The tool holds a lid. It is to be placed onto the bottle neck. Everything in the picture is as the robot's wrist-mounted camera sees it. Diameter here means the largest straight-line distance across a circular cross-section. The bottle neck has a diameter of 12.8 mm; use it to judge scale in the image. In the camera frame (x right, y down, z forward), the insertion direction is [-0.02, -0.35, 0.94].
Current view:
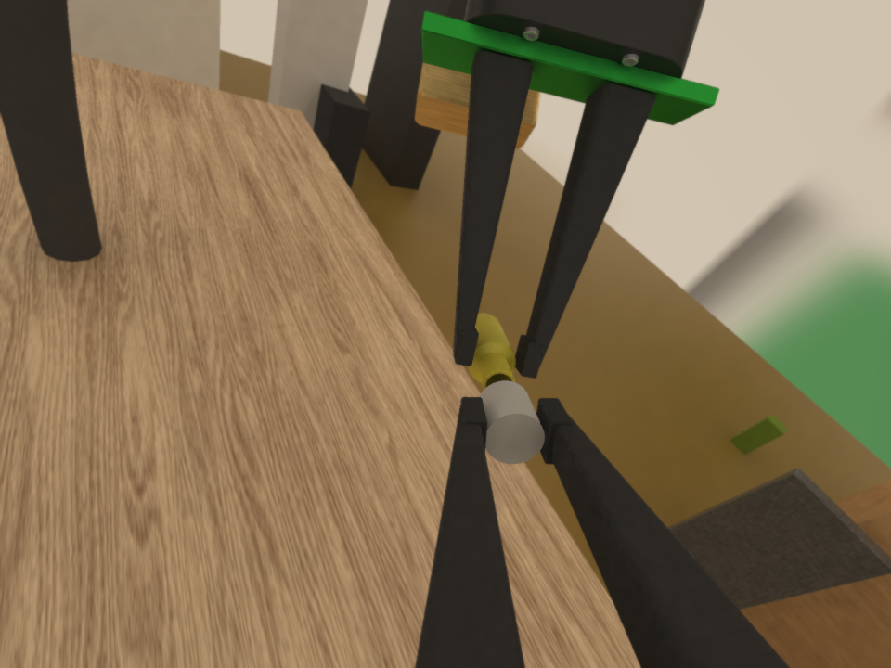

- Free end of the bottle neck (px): [499, 385]
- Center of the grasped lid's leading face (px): [503, 403]
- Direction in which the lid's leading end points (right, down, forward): [-0.02, -0.35, 0.94]
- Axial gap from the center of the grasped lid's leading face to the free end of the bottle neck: 10.2 mm
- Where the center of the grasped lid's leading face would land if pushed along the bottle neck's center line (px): [499, 389]
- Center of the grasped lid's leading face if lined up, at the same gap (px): [503, 399]
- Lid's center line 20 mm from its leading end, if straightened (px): [513, 436]

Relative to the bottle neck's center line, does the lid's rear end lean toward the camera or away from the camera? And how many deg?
0.0°

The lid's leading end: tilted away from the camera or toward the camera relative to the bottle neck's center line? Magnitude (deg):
0.0°

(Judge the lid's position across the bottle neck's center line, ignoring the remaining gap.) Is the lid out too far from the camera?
Yes

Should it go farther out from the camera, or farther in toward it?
Farther in toward the camera, 1.6 mm.
